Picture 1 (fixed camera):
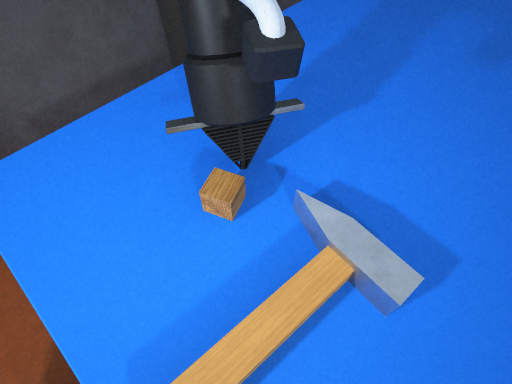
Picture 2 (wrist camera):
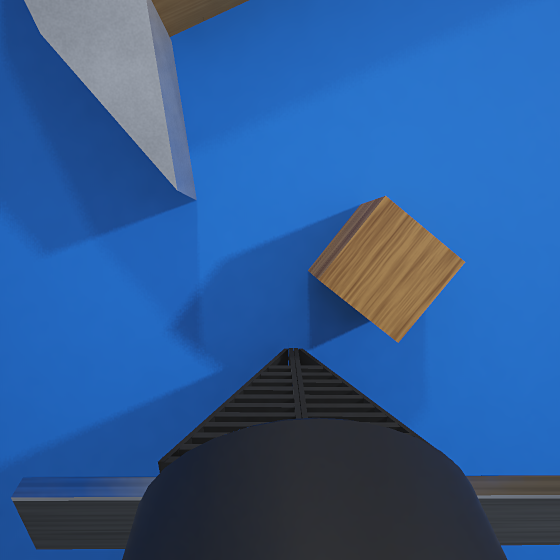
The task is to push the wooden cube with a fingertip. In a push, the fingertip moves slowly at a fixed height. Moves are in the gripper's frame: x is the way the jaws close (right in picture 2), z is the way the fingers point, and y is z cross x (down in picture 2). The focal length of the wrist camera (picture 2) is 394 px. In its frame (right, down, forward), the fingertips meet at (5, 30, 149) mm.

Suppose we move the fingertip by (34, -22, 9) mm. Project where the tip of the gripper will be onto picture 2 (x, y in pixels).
(385, 298)

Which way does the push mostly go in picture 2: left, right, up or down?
right

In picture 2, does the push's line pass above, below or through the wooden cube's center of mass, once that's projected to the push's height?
Below it

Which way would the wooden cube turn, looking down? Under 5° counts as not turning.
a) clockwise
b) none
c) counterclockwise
c
